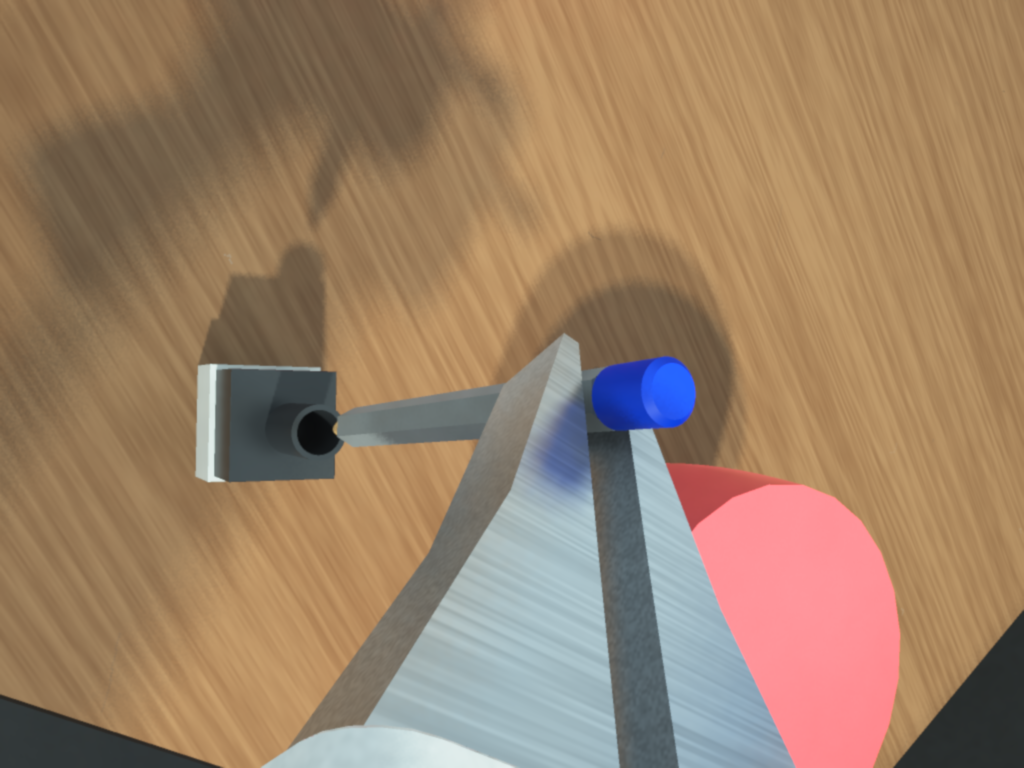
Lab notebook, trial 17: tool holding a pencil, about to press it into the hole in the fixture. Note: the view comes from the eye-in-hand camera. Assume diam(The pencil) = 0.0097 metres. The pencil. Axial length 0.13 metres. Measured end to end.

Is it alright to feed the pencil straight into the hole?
No. Swing the pencil's tail end 5° down in the image, pivoting on its leading end. Shift the pencil 1.3 mm down in the image. Then guide it straight in.
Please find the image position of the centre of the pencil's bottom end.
(333, 429)
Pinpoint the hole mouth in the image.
(319, 432)
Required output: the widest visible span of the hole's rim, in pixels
46 px
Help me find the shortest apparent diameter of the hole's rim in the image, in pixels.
44 px
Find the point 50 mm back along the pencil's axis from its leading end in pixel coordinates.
(417, 420)
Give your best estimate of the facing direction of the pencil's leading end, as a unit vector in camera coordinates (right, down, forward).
[-0.52, 0.08, 0.85]
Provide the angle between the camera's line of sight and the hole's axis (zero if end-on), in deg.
18°
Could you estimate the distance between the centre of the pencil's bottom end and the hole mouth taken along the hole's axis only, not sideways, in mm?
13.3 mm
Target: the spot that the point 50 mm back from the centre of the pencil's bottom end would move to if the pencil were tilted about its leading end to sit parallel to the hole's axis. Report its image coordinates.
(412, 438)
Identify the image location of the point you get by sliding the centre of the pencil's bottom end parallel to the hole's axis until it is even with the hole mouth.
(317, 427)
